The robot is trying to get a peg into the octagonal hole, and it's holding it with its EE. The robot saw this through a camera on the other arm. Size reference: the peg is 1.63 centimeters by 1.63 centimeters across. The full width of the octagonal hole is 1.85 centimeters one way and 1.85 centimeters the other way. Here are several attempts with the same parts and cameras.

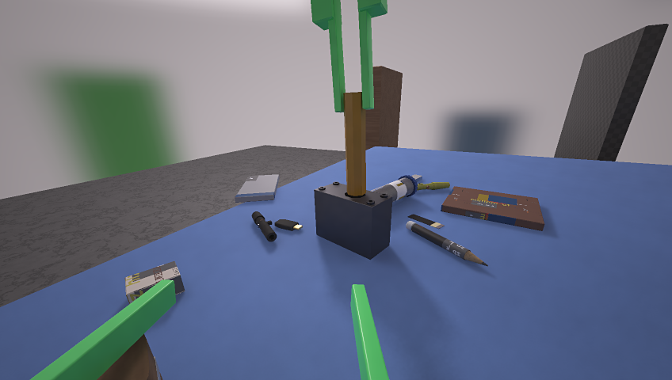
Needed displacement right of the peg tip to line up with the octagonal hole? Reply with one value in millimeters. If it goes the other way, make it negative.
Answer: -1.2
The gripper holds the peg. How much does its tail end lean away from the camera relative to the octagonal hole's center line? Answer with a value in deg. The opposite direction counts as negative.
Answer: -1
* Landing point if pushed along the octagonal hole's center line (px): (356, 193)
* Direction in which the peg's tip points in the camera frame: [0.05, 0.92, 0.38]
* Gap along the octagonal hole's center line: 1.1 mm

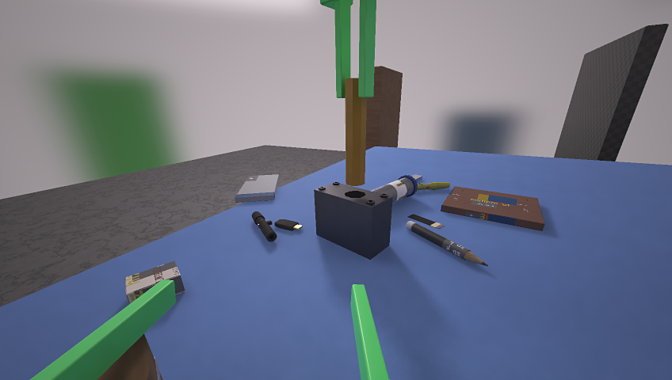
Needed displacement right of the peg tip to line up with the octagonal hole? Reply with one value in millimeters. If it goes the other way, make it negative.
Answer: 0.0
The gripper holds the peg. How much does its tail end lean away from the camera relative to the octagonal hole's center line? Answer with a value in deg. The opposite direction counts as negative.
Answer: 0
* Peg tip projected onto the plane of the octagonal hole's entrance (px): (355, 194)
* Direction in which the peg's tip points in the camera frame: [0.02, 0.93, 0.36]
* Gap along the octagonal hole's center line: 10.6 mm

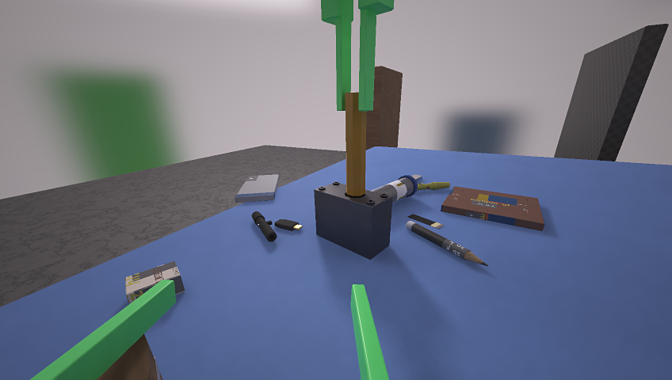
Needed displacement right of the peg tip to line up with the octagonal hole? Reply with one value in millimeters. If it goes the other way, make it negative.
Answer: -0.5
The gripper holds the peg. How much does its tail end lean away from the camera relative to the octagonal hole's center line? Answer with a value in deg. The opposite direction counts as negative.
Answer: -1
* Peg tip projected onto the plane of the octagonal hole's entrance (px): (355, 193)
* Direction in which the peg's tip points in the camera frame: [0.02, 0.93, 0.37]
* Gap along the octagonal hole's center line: 0.9 mm

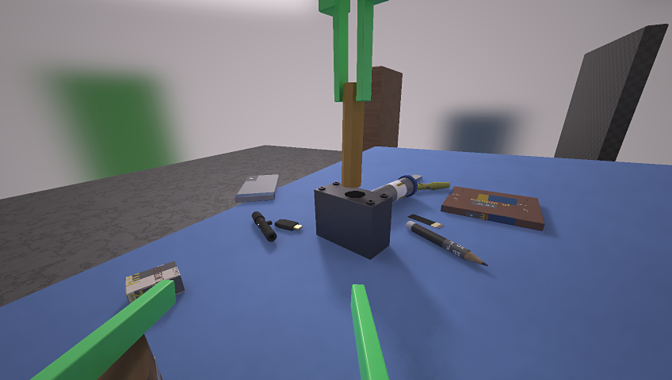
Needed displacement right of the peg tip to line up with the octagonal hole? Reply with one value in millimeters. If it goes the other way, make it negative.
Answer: 3.5
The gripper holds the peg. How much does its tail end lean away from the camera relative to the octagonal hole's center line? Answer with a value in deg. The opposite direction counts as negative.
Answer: 4
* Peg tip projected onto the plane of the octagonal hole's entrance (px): (351, 193)
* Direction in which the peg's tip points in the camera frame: [-0.01, 0.95, 0.31]
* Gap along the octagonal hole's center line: 7.8 mm

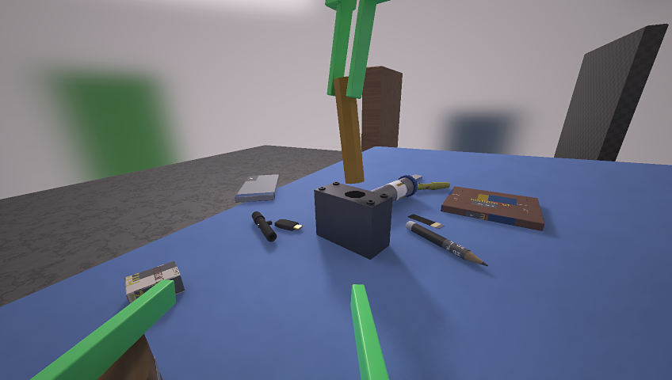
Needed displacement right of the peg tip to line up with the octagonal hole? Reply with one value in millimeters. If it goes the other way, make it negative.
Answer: 0.0
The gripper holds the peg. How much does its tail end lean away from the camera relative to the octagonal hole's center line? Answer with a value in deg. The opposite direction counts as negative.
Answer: 7
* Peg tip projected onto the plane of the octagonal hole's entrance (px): (355, 195)
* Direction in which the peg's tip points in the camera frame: [0.12, 0.96, 0.24]
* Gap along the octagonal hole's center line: 12.4 mm

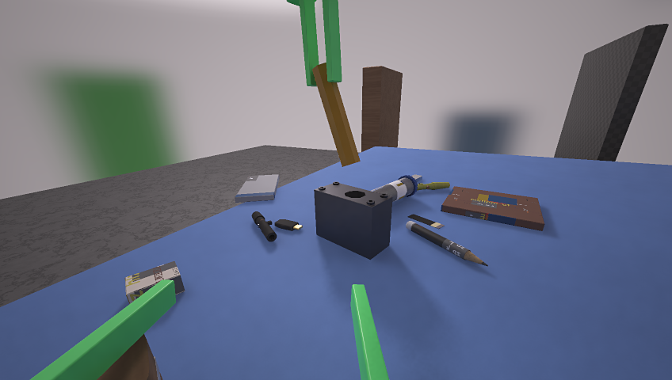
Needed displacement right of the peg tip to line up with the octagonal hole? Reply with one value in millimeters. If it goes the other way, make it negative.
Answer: 3.6
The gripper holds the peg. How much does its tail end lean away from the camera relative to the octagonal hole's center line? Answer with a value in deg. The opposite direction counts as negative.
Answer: 13
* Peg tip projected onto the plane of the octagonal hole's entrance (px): (351, 193)
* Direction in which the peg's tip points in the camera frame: [0.30, 0.95, 0.12]
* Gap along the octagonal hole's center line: 26.9 mm

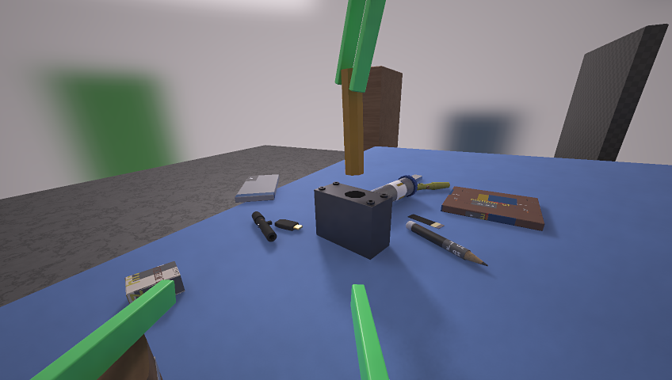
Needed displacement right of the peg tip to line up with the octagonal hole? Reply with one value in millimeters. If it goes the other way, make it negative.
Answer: 0.7
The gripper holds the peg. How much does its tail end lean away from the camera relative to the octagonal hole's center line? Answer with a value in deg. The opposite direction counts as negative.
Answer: 2
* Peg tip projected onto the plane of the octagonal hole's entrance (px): (354, 192)
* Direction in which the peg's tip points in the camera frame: [0.05, 0.94, 0.34]
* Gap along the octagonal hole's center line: 17.8 mm
